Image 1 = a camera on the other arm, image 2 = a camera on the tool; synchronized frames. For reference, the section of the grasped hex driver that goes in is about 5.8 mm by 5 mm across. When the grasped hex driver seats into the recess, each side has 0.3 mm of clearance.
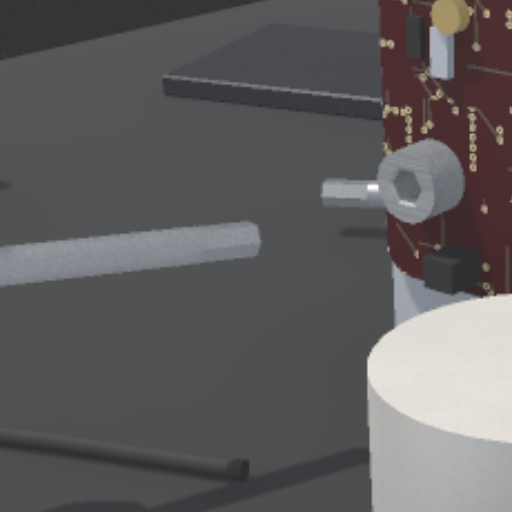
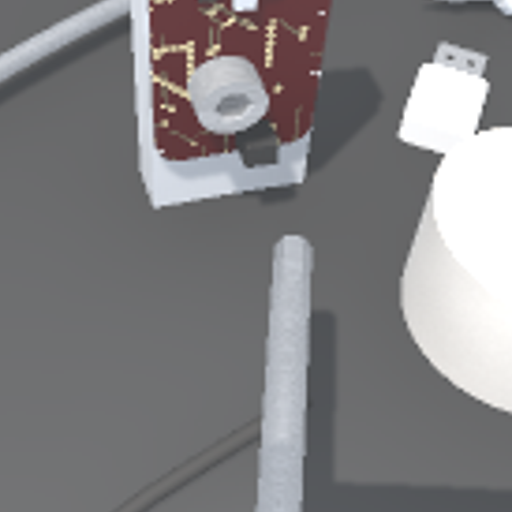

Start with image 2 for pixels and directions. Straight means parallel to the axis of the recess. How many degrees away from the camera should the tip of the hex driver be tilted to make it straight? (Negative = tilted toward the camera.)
-12°
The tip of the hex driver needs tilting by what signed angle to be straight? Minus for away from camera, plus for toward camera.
+12°
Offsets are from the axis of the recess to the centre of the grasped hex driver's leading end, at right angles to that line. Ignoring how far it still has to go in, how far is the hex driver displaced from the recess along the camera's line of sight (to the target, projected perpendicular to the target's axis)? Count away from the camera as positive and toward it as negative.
-1.9 mm
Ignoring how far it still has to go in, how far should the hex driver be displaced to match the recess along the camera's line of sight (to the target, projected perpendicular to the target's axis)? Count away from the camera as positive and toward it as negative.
+1.9 mm
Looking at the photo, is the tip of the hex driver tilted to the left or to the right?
To the right.
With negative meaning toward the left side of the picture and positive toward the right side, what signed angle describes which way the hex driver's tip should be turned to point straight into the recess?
-16°
